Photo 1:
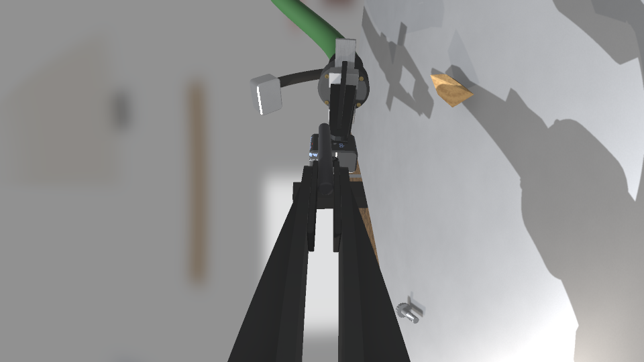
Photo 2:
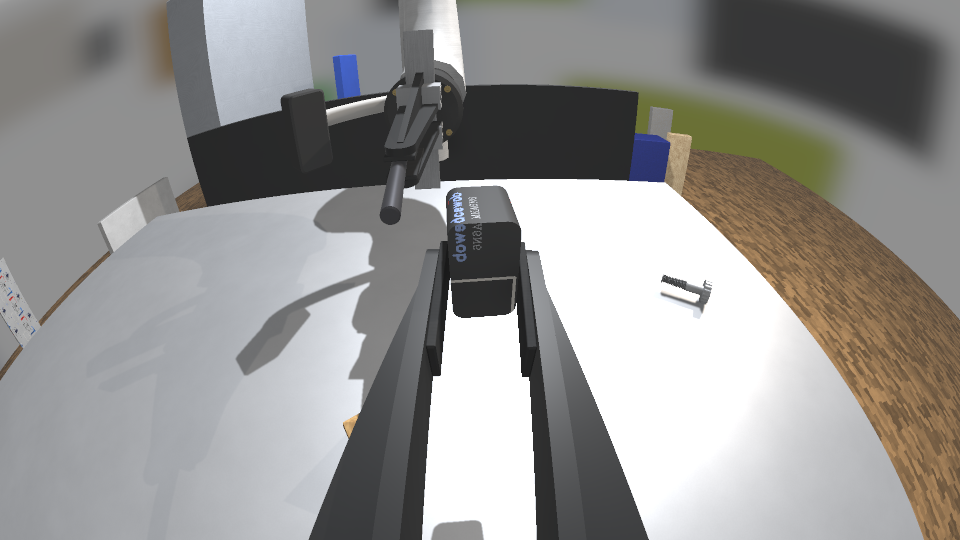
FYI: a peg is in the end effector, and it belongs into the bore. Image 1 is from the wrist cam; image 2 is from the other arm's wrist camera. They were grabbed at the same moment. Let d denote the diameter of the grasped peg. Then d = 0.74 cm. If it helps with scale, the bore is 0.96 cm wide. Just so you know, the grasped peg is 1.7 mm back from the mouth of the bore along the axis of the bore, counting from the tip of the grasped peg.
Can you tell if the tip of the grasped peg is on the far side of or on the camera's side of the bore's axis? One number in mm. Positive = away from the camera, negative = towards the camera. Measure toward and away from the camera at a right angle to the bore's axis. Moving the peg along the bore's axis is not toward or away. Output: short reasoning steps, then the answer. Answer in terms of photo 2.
Photo 2: tip at (390, 216), bore at (474, 230)
Photo 1: tip at (324, 127), bore at (333, 161)
Let g be the gap along the axis, d the offset away from photo 2's camera, and s the offset to the right in photo 2
s ≈ -29.4 mm
In photo 2 it looks 9.7 mm out along the axis: 0.53 g - 0.83 d - 0.19 s = 9.7
In photo 1 it looks -4.8 mm across the axis (right is positive): 1.0 d + 0.03 s = -4.8
Solving: g = 1.6 mm, d = -3.9 mm
Final answer: -3.9

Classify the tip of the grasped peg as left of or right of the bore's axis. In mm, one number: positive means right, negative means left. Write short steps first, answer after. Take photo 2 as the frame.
Tip at (390, 216), bore at (474, 230)
Gap along the axis ≈ 1.7 mm
Pushed straight in, it lands at (389, 218)
Its miss has a component of 86.1 px left
Scale that way ≈ 2.93 px/mm
Offset = 86.1 / 2.93 = 29.4 mm
Final answer: -29.4

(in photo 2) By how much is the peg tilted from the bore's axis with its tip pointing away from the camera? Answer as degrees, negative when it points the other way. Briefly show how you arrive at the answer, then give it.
Tip at (390, 216)
50 mm back along its center line: (398, 166)
If it were straight, that would be at (403, 164)
The difference has a component of 2.3 px away from the camera
At about 1.98 px/mm, that's 2.3 / 1.98 = 1.2 mm
Its back end leans asin(1.2 / 50) = 1° that way, so its tip points towards the camera
Final answer: -1

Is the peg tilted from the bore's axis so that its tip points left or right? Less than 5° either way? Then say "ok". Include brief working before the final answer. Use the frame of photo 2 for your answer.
Tip at (390, 216)
50 mm back along its center line: (398, 166)
If it were straight, that would be at (403, 164)
The difference has a component of 4.6 px left
At about 2.13 px/mm, that's 4.6 / 2.13 = 2.2 mm
Its back end leans asin(2.2 / 50) = 3° that way, so its tip points right
Final answer: ok
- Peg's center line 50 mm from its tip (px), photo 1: (325, 174)
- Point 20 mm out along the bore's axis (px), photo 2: (470, 204)
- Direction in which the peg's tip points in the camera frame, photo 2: [0.15, 0.60, -0.79]
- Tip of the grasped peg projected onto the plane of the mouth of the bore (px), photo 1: (324, 126)

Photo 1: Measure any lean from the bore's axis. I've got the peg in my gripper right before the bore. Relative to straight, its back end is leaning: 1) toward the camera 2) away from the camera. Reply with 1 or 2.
1

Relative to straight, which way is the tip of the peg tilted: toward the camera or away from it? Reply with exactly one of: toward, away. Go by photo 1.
away
